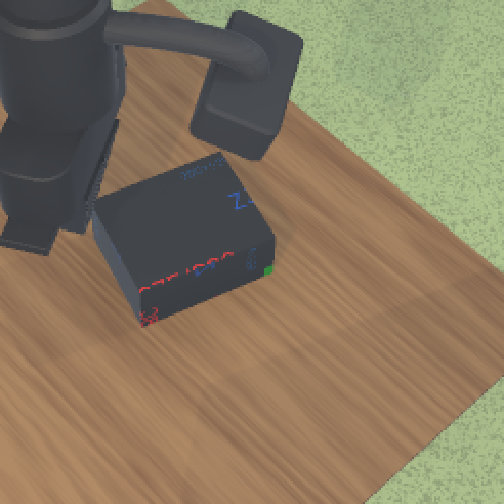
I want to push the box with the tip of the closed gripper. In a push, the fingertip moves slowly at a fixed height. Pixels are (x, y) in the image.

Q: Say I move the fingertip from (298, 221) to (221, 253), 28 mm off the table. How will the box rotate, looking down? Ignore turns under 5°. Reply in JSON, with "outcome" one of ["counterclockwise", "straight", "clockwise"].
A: {"outcome": "clockwise"}
